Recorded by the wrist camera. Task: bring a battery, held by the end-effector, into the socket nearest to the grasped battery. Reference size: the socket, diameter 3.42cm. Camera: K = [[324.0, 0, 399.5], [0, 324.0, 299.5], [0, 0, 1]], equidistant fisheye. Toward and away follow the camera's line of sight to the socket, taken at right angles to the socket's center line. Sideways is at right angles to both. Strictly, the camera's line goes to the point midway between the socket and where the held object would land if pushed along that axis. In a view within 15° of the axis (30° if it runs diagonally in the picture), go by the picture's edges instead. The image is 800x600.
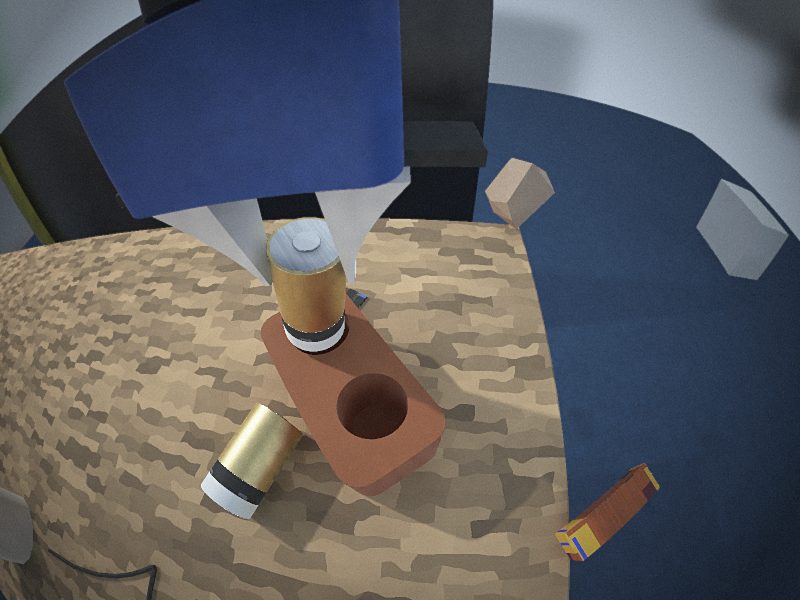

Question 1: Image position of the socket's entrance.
(319, 328)

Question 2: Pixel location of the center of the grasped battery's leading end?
(314, 324)

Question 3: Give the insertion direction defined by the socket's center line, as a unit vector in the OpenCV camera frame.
[0.03, 0.64, 0.77]

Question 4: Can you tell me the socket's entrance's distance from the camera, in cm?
18.3 cm

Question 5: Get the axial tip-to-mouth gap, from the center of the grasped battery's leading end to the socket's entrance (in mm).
5 mm

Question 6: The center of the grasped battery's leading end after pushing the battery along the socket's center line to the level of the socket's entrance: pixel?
(316, 330)

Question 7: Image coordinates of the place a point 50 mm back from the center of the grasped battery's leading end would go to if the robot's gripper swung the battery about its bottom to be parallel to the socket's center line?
(288, 257)

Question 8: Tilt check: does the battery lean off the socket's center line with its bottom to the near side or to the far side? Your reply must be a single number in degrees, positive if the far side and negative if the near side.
7.5

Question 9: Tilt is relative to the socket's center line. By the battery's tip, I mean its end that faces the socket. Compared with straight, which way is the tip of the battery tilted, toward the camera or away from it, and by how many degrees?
Away from the camera, 7.5°

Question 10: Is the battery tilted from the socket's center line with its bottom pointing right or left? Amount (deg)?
left, 8.1 degrees

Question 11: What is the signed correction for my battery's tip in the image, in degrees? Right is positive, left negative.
8.1°

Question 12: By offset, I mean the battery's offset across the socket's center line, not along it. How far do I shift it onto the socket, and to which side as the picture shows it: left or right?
2 mm to the right

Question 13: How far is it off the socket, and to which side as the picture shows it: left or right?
2 mm to the left
